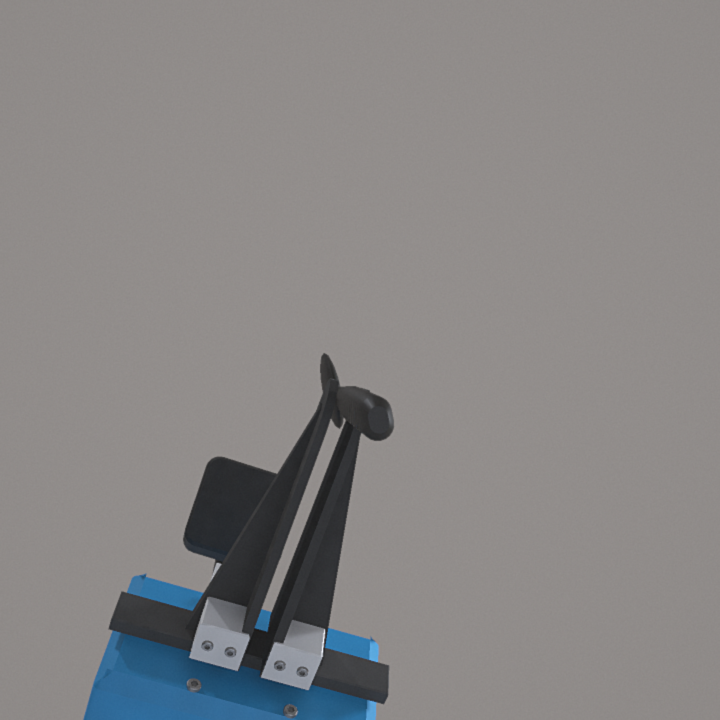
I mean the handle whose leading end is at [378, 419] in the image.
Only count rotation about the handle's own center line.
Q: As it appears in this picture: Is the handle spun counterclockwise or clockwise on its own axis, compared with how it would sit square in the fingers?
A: Counterclockwise

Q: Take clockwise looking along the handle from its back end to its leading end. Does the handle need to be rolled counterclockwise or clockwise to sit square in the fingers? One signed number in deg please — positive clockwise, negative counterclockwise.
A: -28

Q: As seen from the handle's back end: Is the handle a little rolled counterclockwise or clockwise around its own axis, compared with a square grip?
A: Clockwise
